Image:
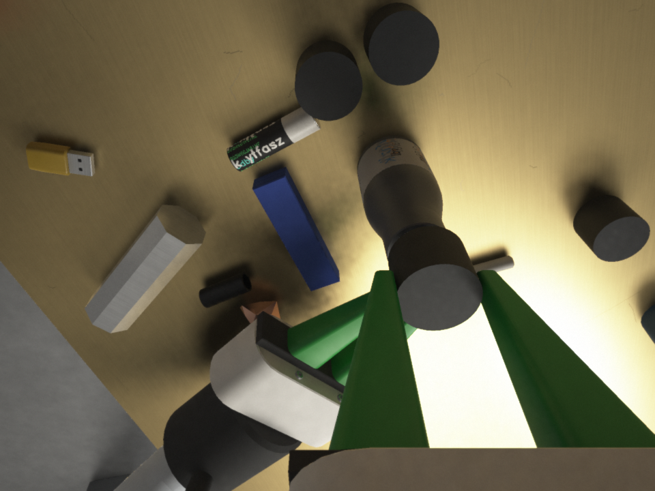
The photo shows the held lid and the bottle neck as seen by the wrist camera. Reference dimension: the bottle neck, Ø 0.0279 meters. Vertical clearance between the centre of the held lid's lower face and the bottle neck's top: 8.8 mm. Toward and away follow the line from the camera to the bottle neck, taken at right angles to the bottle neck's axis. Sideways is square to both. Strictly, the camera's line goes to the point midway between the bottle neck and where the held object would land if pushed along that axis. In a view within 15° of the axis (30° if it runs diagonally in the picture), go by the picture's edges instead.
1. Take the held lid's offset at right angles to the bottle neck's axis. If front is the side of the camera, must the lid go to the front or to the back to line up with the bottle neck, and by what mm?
To the back, 2 mm.
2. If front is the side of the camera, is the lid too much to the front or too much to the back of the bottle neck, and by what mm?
Too much to the front, 2 mm.
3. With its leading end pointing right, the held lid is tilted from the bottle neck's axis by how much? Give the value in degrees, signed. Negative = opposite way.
1
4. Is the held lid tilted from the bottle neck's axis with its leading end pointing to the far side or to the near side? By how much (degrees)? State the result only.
1° to the far side
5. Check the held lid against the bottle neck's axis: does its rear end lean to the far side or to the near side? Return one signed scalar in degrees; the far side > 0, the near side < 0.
-1
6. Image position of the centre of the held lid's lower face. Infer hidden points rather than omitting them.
(426, 258)
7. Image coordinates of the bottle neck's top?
(418, 251)
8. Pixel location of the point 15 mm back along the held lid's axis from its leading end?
(433, 281)
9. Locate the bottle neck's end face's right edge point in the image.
(449, 241)
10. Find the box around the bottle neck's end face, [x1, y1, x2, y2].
[387, 224, 450, 275]
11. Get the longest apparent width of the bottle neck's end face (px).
64
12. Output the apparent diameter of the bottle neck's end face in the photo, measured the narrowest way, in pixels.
50
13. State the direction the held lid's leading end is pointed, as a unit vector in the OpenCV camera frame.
[0.00, -0.55, 0.83]
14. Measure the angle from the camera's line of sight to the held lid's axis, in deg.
37
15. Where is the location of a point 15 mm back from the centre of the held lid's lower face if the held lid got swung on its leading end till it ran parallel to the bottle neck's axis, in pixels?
(434, 281)
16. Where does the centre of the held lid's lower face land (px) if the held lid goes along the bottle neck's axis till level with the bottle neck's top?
(422, 246)
